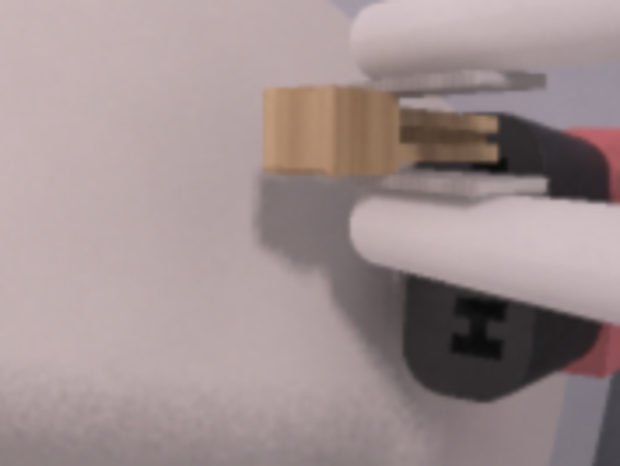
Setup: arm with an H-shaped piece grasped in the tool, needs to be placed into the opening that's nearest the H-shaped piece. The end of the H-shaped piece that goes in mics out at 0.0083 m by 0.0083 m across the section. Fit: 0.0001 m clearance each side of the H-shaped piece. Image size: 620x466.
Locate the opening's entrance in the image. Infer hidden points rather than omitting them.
x=488, y=179
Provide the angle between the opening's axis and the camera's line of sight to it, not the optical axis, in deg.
24 deg
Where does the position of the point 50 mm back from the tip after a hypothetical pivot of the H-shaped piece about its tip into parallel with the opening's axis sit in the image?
x=336, y=106
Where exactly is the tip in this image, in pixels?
x=478, y=139
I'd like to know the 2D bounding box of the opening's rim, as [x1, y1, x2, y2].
[469, 158, 508, 201]
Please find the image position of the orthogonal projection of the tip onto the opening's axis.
x=475, y=177
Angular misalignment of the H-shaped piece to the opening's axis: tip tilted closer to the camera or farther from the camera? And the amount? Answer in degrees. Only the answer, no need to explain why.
farther, 2 deg
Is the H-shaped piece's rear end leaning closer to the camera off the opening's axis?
yes
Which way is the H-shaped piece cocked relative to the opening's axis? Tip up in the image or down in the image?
up
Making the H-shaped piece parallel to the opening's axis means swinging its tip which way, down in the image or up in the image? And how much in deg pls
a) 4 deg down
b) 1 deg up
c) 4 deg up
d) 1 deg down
a
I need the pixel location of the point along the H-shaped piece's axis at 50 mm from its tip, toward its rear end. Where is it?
x=342, y=132
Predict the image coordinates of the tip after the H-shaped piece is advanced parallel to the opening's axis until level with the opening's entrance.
x=491, y=142
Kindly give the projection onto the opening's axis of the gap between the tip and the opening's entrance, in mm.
6 mm
